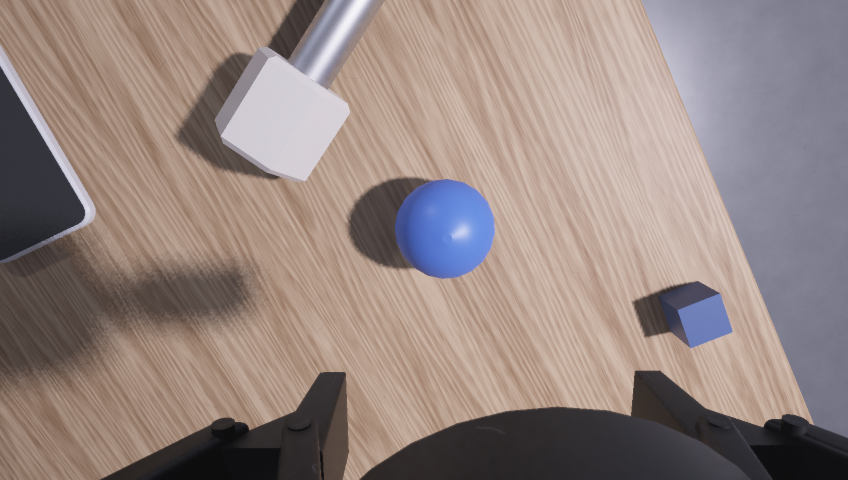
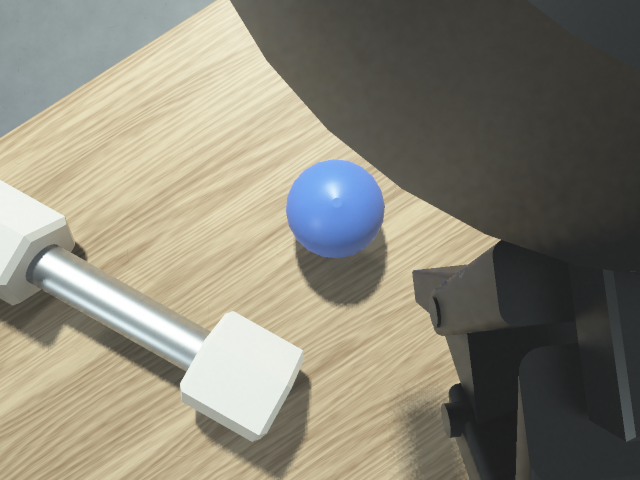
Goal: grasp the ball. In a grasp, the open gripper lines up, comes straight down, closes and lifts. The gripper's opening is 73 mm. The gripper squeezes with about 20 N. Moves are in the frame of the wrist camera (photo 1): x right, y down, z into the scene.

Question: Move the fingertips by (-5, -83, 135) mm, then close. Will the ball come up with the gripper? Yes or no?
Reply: No

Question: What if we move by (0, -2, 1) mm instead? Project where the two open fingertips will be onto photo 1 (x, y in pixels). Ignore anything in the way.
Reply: (347, 406) and (630, 404)

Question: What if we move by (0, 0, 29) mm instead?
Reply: (360, 383) and (595, 382)

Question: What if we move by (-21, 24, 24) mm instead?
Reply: (289, 467) and (531, 466)

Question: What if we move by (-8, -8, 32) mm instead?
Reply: (337, 354) and (568, 353)

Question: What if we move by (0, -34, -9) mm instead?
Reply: (342, 284) and (645, 282)

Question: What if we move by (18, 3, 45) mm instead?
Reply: (419, 378) and (633, 377)
